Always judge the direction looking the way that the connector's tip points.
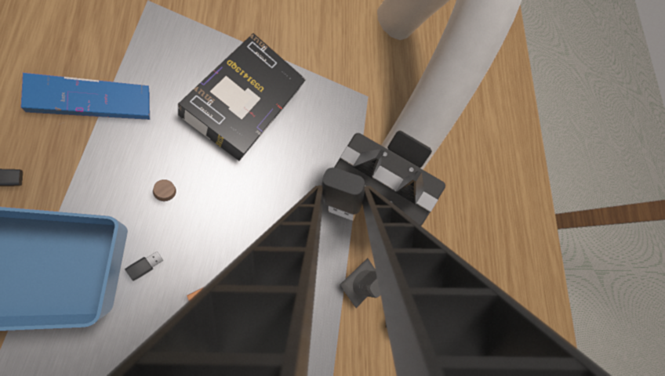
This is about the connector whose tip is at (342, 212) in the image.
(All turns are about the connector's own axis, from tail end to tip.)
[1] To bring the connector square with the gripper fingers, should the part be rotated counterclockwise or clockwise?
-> Counterclockwise

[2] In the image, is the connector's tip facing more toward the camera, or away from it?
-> Away
